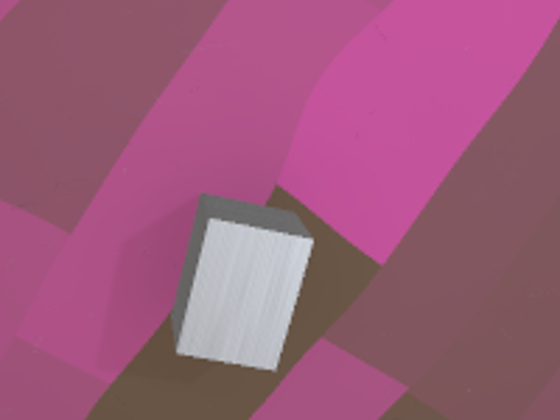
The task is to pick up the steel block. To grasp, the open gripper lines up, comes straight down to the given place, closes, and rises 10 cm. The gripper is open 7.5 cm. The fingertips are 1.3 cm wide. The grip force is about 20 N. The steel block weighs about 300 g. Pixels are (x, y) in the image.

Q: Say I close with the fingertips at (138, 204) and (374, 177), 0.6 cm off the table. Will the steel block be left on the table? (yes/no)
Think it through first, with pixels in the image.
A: Way in: clear.
The fingers overlap it by 2.3 cm from their tips.
They meet a corner or a slope.
That's too steep for friction to hold.
Answer: yes
